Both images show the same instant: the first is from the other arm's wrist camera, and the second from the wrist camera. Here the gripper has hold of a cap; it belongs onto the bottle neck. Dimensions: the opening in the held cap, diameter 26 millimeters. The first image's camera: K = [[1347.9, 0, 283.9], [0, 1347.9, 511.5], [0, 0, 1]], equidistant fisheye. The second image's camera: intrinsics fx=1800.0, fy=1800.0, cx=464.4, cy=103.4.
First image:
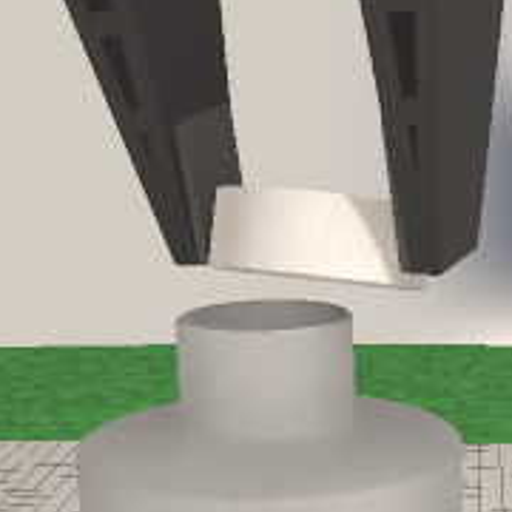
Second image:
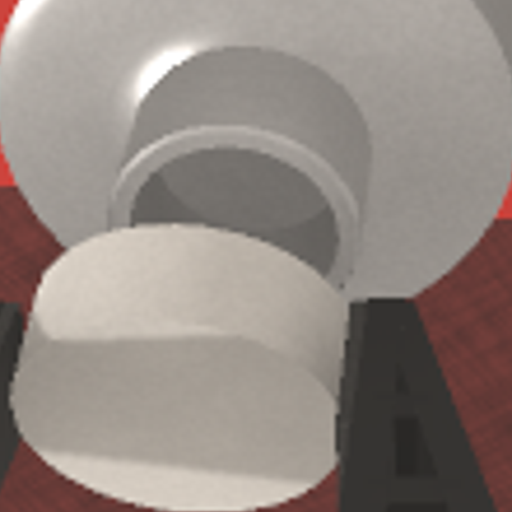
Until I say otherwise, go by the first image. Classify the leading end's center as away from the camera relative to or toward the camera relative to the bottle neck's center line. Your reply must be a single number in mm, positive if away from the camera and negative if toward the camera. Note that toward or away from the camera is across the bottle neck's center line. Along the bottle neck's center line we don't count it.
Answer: +4.9
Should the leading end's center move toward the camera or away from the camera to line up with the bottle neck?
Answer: Toward
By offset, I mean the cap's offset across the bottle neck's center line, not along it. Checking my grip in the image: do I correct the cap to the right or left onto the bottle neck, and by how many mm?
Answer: Left, 7.5 mm
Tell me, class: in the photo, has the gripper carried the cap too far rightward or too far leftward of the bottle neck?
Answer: It has carried it too far rightward.
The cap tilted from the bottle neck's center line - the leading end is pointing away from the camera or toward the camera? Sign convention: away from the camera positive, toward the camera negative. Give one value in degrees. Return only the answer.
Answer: -10
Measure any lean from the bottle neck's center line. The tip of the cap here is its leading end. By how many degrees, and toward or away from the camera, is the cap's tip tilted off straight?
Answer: 10 degrees, toward the camera.
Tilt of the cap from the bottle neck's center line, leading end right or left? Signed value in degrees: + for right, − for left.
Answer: -8
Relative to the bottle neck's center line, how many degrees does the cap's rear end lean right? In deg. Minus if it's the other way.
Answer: +8
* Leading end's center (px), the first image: (317, 279)
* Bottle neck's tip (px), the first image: (264, 314)
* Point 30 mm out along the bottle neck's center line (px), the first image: (256, 94)
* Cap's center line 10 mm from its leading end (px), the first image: (325, 208)
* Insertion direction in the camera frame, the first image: [0.03, 0.95, 0.32]
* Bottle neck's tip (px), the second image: (234, 233)
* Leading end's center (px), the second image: (196, 326)
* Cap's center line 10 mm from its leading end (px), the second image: (180, 413)
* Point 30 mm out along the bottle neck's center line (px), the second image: (185, 459)
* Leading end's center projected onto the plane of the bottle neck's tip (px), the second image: (202, 300)
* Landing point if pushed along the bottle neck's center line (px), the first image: (318, 306)
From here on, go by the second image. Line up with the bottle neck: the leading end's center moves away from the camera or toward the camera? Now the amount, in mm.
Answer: Toward, 8.8 mm
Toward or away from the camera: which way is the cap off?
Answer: Away from the camera
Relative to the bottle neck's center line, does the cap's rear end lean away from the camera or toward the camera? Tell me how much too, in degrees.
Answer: Away, 12°
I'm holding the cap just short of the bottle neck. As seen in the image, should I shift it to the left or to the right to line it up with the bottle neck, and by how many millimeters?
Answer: To the right, 1.6 mm
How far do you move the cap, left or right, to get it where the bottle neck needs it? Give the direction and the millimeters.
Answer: 1.6 mm right
